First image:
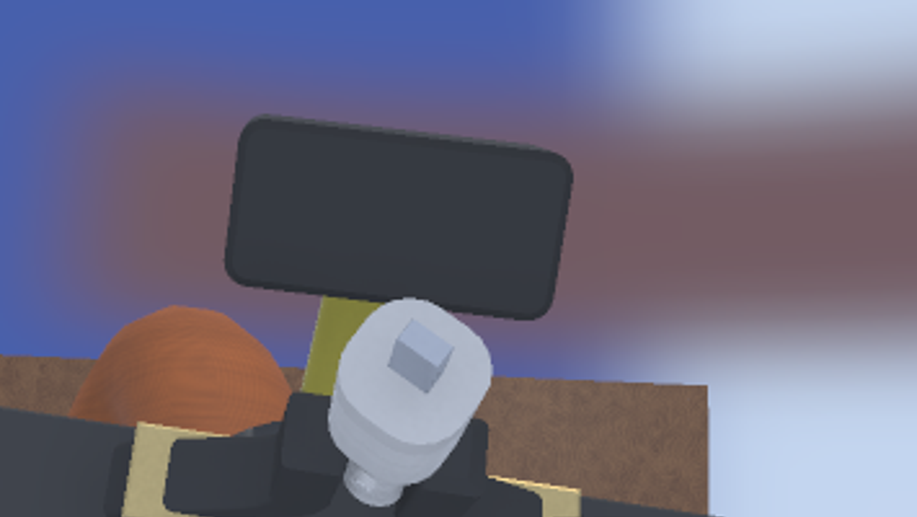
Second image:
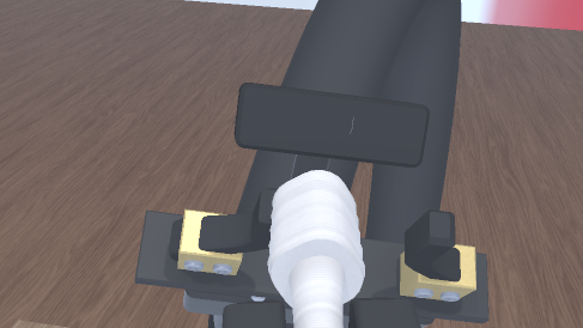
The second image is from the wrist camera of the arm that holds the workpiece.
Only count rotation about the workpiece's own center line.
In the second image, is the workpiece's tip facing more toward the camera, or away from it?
away
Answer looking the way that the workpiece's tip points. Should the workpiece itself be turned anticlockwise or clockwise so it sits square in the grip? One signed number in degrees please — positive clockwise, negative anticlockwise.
30
